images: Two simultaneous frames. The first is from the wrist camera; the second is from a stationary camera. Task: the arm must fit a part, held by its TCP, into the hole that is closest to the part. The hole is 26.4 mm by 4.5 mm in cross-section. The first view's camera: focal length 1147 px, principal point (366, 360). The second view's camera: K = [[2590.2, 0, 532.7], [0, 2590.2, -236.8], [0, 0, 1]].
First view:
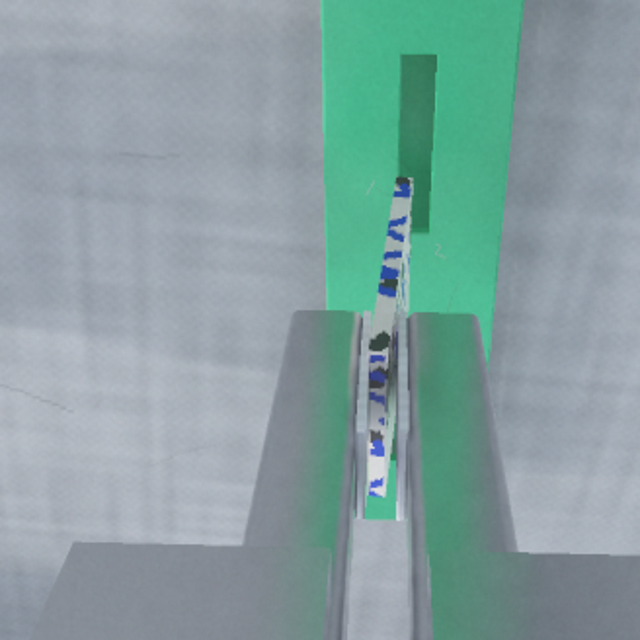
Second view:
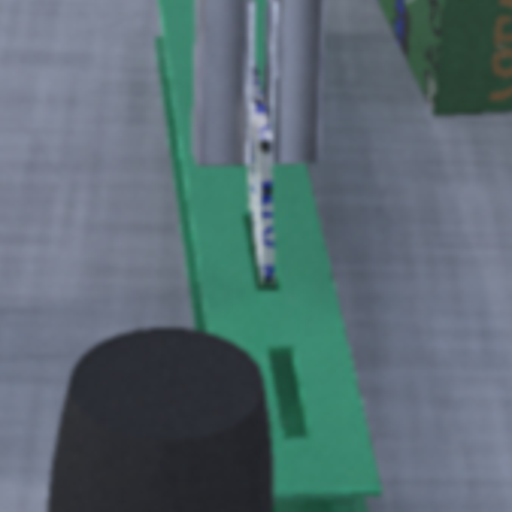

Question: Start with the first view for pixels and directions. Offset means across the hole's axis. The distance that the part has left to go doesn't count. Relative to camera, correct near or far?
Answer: Near
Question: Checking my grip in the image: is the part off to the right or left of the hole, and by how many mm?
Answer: Left, 1.9 mm
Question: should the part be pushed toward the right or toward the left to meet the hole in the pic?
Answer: toward the right
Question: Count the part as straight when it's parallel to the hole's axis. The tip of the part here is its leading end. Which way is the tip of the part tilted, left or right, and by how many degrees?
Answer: Right, 5 degrees
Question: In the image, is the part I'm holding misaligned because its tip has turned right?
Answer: Yes
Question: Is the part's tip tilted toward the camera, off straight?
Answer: Yes.
